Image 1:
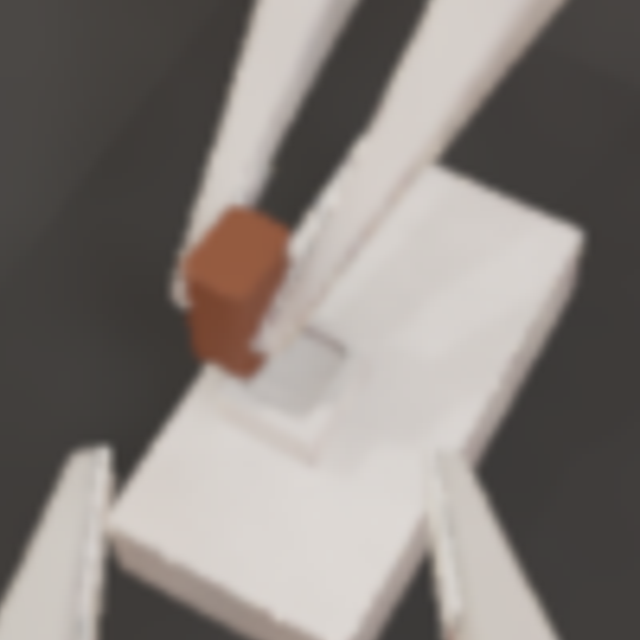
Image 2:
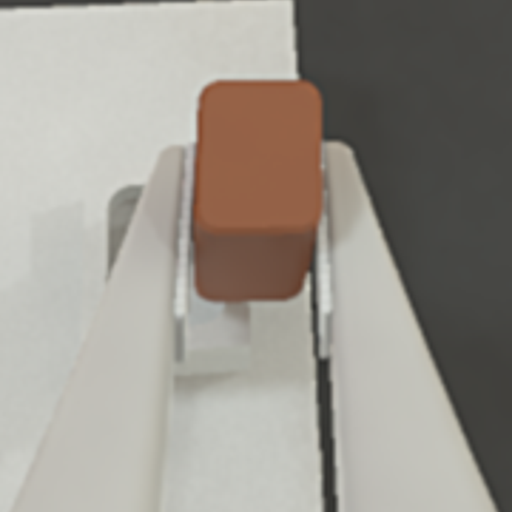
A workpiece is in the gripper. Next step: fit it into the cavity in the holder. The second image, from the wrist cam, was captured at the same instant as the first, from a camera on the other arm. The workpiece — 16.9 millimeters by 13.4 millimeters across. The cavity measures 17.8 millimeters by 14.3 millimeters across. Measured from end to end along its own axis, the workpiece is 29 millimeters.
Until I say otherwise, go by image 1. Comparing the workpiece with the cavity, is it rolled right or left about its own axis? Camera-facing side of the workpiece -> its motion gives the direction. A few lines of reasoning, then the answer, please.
Across its tip, its midline runs from [217, 320] to [272, 352]
Matched to the cavity, that would run from [216, 322] to [273, 350]
So it's rolled about 3° left
Answer: Left
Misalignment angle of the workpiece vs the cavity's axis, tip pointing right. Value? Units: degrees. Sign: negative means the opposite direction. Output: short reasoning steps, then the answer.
Tip at [244, 336]
20 mm back along its center line: [239, 277]
If it were straight, that would be at [237, 282]
The difference has a component of 2.8 px right
At about 5.8 px/mm, that's 2.8 / 5.8 = 0.5 mm
Its top leans asin(0.5 / 20) = 1° that way, so its tip points left
Answer: -1
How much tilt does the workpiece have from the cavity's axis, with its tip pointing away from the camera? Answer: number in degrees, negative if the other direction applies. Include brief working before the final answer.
Tip at [244, 336]
20 mm back along its center line: [239, 277]
If it were straight, that would be at [237, 282]
The difference has a component of 4.6 px farther from the camera
At about 5.03 px/mm, that's 4.6 / 5.03 = 0.9 mm
Its top leans asin(0.9 / 20) = 3° that way, so its tip points closer to the camera
Answer: -3
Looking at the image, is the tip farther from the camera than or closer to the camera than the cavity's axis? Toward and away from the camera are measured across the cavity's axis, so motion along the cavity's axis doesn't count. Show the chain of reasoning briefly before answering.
Image 1: tip at [244, 336], cavity at [295, 369]
Image 2: tip at [250, 232], cavity at [165, 253]
Let g be the gap along the axis, d the offset away from image 1's camera, and s the offset to the right in image 1
s ≈ -8.5 mm
In image 1 it looks 6.8 mm out along the axis: 0.45 g + 0.89 d + 0.03 s = 6.8
In image 2 it looks 1.4 mm out along the axis: 0.32 g - 0.79 d - 0.53 s = 1.4
Solving: g = 4.4 mm, d = 5.7 mm
Answer: Farther
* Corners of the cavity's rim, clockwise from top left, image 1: [286, 315], [353, 348], [305, 425], [237, 390]
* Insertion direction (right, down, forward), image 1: [-0.04, 0.60, 0.80]
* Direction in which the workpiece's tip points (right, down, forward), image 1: [-0.05, 0.64, 0.77]
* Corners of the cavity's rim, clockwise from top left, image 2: [107, 186], [222, 179], [226, 322], [105, 331]
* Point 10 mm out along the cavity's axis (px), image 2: [164, 224]
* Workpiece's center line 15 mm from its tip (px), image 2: [254, 193]
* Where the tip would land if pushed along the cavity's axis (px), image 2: [249, 243]
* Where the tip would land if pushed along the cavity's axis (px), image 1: [246, 347]
